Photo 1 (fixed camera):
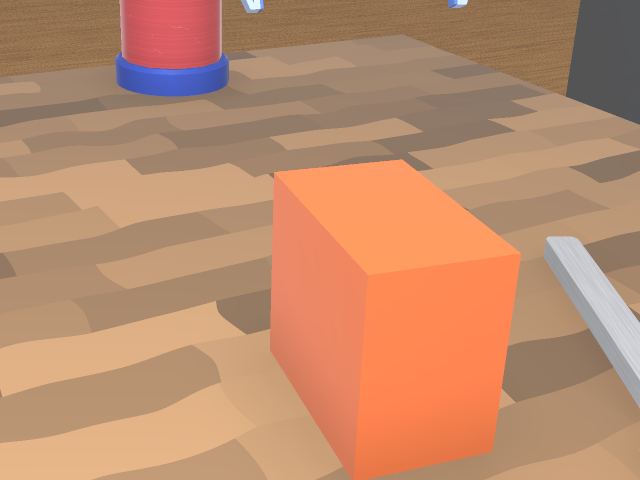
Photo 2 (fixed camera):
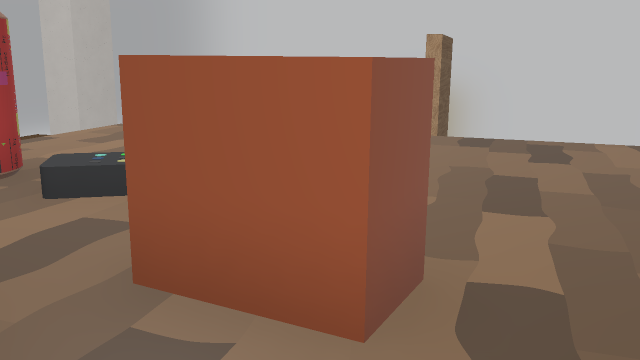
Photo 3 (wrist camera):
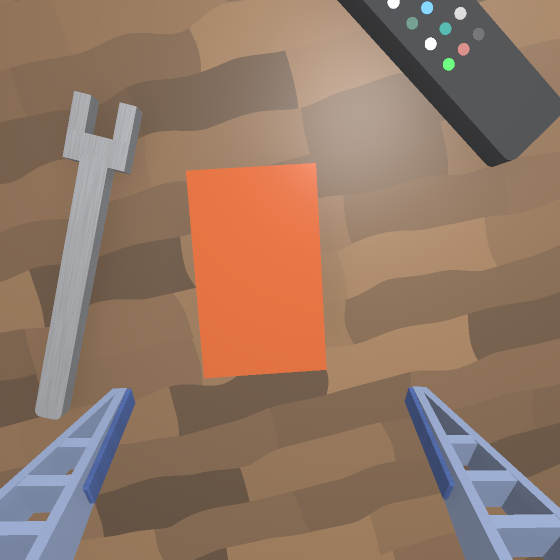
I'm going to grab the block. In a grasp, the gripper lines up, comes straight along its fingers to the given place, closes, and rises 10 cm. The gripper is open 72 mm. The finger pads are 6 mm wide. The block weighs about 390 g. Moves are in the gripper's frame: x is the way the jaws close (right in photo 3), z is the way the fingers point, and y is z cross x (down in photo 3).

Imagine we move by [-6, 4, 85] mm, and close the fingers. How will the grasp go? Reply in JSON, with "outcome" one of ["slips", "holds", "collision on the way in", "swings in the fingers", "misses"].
{"outcome": "holds"}

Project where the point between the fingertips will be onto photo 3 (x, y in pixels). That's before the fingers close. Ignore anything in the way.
[259, 260]

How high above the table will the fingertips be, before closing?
71 mm

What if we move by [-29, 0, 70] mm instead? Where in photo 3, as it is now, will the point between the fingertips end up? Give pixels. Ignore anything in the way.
[203, 266]

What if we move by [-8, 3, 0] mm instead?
[242, 402]

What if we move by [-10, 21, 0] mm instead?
[238, 443]

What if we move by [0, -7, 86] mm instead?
[271, 237]

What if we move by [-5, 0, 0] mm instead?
[252, 394]

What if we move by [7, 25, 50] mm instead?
[288, 343]

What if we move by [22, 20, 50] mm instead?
[325, 333]
